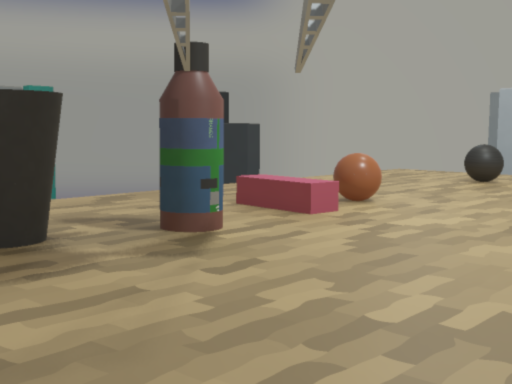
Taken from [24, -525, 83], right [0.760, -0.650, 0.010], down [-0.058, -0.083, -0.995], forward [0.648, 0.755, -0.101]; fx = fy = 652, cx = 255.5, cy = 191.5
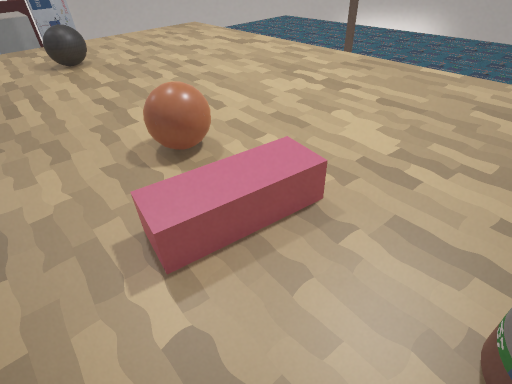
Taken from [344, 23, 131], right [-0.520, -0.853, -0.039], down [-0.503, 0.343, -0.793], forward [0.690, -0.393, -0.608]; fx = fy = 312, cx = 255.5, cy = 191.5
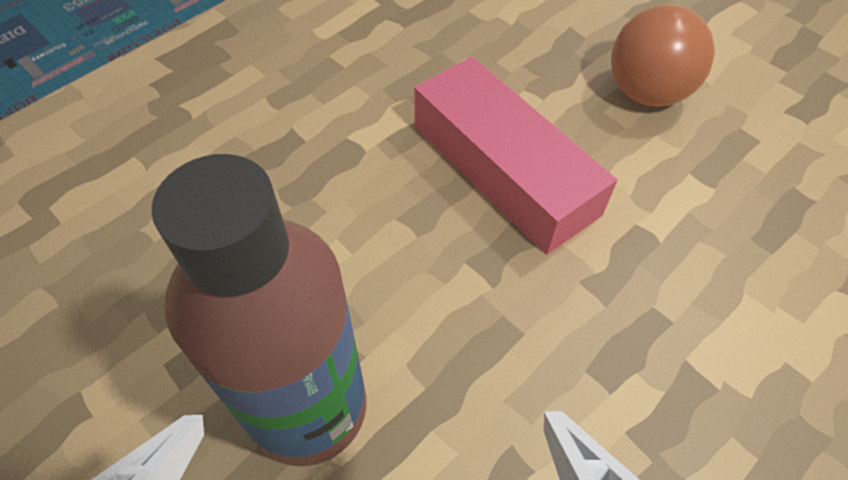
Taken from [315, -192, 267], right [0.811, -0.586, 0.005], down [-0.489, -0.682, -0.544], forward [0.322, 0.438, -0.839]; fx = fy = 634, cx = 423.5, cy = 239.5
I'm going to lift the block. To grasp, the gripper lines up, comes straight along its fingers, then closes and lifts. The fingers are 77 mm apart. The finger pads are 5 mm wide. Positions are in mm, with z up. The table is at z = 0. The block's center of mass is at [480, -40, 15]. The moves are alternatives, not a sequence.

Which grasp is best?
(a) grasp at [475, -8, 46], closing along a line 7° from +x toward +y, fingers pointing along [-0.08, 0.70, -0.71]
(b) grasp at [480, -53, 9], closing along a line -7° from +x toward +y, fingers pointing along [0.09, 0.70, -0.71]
(b)

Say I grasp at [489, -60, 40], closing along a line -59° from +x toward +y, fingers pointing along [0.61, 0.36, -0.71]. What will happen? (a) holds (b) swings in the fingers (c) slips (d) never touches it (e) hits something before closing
d

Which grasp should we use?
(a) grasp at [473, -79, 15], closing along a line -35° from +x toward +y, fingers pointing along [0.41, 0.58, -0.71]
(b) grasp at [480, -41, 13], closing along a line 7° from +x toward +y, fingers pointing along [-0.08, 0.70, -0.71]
(b)
